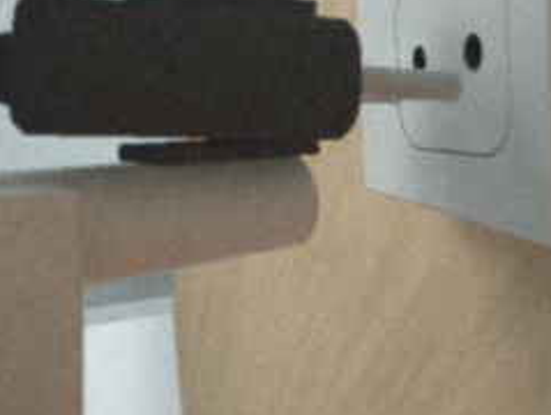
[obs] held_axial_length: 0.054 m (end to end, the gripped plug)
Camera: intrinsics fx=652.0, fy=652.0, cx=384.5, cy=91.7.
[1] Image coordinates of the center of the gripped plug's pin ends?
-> [426, 89]

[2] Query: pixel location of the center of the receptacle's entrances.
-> [443, 57]

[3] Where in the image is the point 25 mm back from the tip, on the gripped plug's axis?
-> [266, 81]

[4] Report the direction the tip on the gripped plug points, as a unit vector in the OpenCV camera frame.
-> [0.92, 0.04, 0.39]

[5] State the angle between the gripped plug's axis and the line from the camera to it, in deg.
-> 63

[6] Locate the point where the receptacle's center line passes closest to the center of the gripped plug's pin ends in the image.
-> [414, 58]

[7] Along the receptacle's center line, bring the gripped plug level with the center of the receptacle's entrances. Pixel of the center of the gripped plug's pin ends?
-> [455, 88]

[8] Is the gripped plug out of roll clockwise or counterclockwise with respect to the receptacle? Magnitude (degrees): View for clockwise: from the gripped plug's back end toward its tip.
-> 0°

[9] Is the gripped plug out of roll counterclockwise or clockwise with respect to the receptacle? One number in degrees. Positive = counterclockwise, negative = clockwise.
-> 0

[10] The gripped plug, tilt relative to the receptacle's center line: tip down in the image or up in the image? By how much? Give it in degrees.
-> 5° down

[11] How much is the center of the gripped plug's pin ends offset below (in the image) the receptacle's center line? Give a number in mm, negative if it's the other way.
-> +5

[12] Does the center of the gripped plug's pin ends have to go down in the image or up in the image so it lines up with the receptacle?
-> up

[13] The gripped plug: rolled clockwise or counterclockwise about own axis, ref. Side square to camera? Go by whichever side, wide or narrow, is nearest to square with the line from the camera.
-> counterclockwise

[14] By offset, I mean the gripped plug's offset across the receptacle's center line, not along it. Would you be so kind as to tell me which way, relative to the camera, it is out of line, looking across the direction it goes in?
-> Toward the camera

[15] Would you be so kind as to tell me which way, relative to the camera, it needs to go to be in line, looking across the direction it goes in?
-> Away from the camera

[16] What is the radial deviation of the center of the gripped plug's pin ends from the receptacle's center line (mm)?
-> 6
